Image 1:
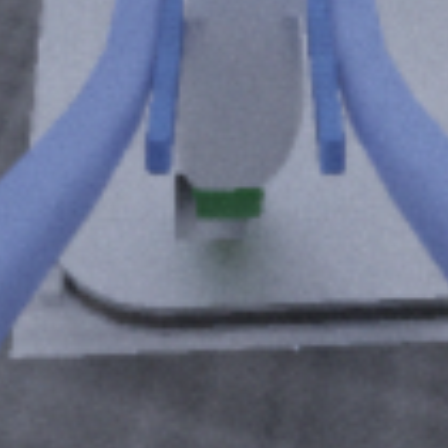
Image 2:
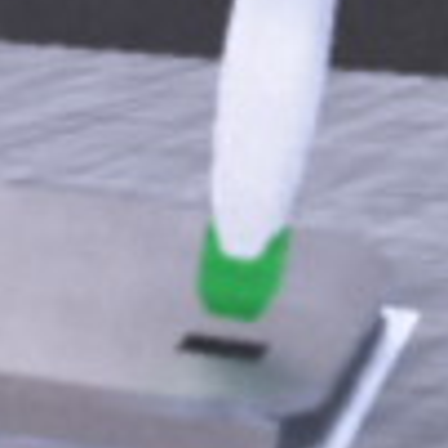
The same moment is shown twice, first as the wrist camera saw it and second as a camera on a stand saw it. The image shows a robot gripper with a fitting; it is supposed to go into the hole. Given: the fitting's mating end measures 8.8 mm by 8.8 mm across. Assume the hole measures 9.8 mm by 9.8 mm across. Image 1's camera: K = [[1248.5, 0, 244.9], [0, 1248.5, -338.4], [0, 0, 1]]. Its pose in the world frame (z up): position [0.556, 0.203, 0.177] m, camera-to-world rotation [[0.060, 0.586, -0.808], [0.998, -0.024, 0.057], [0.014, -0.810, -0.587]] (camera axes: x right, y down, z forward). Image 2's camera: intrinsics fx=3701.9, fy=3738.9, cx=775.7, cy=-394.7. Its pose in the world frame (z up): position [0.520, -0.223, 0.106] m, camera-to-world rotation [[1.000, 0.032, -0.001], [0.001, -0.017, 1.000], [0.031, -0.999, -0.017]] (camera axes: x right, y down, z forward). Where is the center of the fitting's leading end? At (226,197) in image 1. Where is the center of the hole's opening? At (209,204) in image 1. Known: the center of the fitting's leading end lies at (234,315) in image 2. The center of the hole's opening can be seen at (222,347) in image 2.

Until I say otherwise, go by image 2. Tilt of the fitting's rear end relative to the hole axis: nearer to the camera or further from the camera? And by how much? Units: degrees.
1 deg further
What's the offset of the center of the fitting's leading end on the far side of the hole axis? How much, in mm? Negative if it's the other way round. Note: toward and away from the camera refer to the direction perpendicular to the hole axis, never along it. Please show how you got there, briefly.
Image 2: tip at (234,315), hole at (222,347)
Image 1: tip at (226,197), hole at (209,204)
Let g be the gap along the axis, d the offset away from image 2's camera, and s the offset to the right in image 2
s ≈ 0.8 mm
In image 2 it looks 3.8 mm out along the axis: 0.97 g + 0.23 d = 3.8
In image 1 it looks 2.3 mm across the axis (right is positive): 0.99 d + 0.15 s = 2.3
Solving: g = 3.4 mm, d = 2.2 mm
Answer: 2.2
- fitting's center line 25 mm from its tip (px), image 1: (233,111)
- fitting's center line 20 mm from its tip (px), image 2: (262,144)
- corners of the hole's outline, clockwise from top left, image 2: (188,332), (271,344), (258,362), (173,350)
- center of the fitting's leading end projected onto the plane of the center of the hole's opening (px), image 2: (230,343)
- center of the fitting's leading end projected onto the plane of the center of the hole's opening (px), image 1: (225,207)
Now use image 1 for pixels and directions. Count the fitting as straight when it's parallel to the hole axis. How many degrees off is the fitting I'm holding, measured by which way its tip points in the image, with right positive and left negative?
-2°
